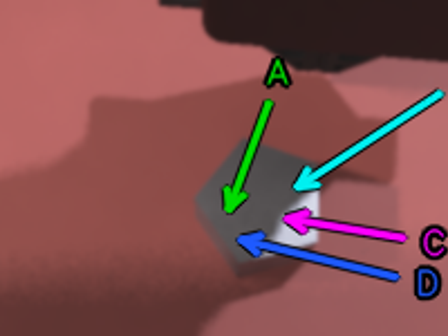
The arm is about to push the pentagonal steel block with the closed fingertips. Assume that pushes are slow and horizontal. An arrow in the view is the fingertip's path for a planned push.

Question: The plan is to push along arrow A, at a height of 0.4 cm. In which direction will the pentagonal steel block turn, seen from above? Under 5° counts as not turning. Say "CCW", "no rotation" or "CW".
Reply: CCW
